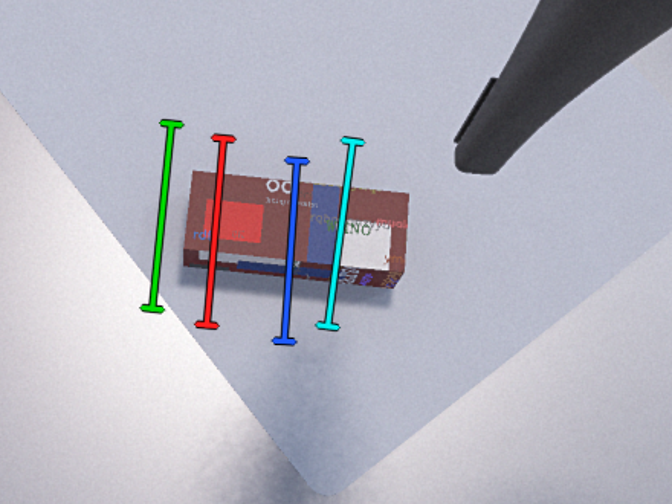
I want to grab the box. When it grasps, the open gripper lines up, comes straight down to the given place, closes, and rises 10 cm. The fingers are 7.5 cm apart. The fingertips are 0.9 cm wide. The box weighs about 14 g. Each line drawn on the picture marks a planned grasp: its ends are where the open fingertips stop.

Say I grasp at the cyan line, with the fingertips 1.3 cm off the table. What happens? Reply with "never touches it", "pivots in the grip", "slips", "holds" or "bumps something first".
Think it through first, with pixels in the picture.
Open fingertips: (327, 326) and (352, 141)
Way in: clear.
The fingers overlap it by 0.9 cm from their tips.
Width at the pads: 3.1 cm
Once gripped, the pads press on it head-on.
Weight: about 14 g
Center of mass: (294, 230), 1.7 cm horizontally from the middle of where it's gripped
The pads can hold that.
Answer: holds
